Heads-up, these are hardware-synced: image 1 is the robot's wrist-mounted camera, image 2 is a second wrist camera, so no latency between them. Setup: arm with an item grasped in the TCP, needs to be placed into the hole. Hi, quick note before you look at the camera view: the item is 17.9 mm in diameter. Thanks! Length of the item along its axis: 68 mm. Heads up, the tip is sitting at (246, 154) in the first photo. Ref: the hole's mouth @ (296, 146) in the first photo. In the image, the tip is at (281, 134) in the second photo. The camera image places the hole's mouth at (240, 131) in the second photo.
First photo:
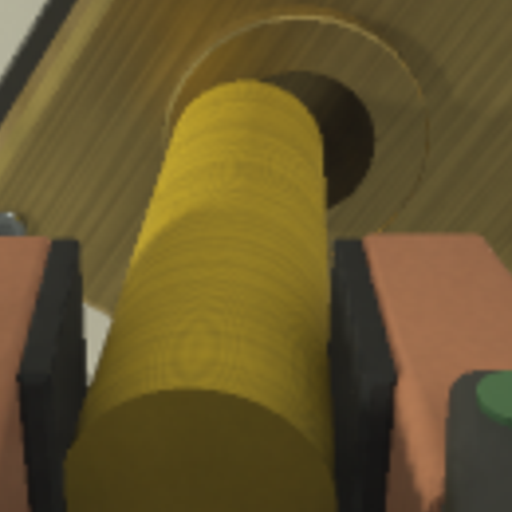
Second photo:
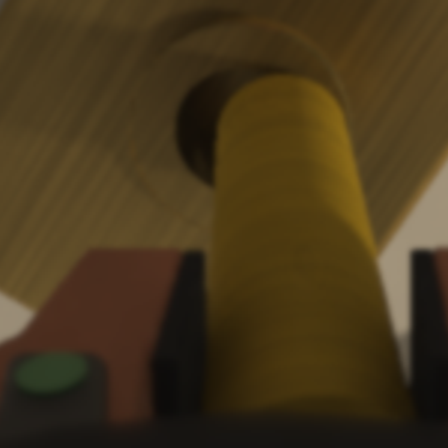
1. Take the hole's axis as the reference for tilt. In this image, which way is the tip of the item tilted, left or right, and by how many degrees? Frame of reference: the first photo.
Right, 4 degrees
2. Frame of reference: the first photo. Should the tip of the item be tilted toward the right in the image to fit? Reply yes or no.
no
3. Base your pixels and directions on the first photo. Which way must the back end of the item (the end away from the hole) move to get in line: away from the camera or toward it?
Away from the camera
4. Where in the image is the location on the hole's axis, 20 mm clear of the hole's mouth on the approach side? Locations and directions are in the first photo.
(309, 221)
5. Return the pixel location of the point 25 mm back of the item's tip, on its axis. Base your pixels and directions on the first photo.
(234, 239)
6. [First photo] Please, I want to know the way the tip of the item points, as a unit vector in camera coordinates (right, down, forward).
[0.08, -0.40, 0.91]
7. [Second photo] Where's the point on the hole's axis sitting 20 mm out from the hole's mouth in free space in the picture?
(226, 187)
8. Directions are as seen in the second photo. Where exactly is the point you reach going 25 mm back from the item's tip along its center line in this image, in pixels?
(289, 221)
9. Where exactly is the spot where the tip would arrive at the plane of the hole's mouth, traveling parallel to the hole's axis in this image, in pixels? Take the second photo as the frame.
(282, 130)
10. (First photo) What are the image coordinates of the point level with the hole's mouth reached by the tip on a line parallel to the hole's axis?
(246, 148)
